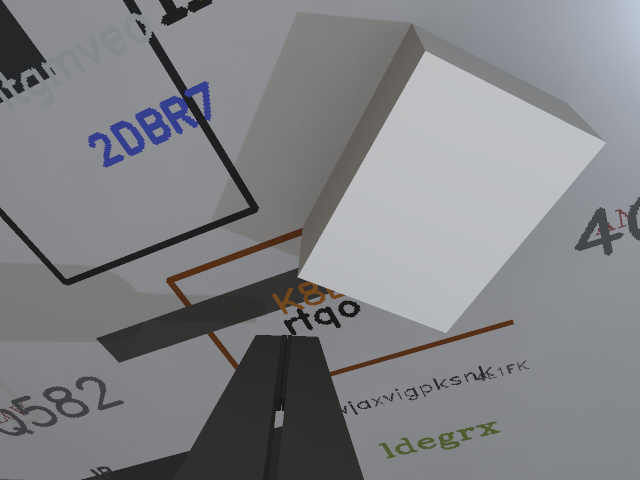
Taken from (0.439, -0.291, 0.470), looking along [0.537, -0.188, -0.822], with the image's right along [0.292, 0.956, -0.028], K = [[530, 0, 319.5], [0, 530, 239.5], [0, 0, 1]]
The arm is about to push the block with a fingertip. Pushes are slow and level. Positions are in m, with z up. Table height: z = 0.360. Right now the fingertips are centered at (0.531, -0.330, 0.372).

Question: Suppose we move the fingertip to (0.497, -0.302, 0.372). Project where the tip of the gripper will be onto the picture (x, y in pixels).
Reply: (359, 209)

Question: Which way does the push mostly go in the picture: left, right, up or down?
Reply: up

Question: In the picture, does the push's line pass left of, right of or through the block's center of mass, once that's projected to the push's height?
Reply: Left of it

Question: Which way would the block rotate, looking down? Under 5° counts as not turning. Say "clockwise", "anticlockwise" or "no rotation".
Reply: clockwise

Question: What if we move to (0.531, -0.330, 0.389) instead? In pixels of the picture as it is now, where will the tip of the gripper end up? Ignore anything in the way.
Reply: (282, 392)

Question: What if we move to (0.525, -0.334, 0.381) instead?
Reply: (262, 353)
